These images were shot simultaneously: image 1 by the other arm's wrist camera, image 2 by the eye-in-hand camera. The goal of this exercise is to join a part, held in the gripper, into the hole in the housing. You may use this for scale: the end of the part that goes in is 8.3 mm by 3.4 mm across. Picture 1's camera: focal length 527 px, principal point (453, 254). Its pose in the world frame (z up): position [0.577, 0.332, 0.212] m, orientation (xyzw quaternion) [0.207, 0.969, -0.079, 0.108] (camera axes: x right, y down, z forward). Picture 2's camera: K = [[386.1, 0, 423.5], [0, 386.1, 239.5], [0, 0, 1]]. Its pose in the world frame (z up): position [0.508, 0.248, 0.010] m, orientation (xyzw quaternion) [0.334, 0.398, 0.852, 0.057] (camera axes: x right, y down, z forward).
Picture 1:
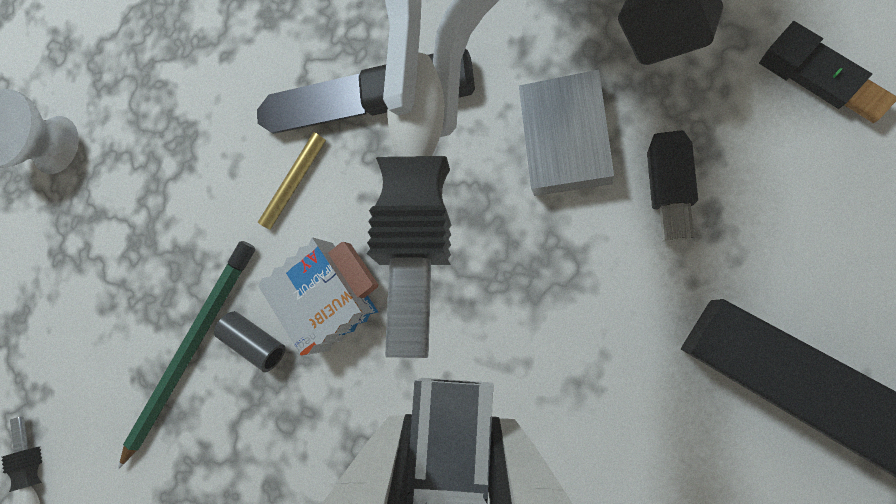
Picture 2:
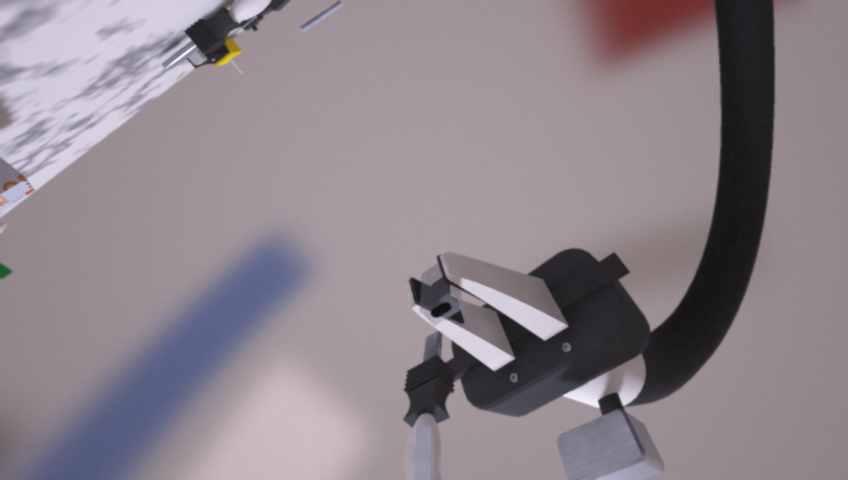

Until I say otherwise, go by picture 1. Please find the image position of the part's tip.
(406, 357)
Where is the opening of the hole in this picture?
(455, 381)
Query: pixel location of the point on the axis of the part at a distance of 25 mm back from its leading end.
(411, 230)
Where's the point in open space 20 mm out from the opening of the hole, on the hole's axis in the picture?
(461, 281)
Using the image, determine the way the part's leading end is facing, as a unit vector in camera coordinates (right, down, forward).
[-0.02, 0.98, -0.21]
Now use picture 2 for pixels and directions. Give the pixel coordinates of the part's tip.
(434, 336)
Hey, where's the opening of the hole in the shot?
(441, 310)
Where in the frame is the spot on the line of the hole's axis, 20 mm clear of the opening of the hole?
(441, 344)
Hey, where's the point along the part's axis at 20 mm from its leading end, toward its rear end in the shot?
(430, 373)
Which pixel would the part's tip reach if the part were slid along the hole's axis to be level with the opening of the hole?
(434, 329)
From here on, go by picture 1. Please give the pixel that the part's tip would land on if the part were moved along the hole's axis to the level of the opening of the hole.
(405, 380)
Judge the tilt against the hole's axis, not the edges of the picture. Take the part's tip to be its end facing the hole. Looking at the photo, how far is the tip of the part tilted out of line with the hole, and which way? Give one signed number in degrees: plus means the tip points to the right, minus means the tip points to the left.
2°
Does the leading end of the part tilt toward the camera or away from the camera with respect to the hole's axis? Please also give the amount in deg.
3° toward
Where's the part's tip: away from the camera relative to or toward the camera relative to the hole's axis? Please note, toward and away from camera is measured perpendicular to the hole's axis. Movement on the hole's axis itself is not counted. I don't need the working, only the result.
Toward
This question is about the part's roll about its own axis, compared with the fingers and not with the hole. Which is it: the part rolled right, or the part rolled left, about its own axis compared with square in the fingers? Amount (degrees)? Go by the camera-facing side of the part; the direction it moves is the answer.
31° right
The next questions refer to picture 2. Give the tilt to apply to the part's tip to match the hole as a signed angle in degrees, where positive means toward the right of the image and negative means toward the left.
-4°
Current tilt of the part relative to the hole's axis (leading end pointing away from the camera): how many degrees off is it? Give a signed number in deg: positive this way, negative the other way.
0
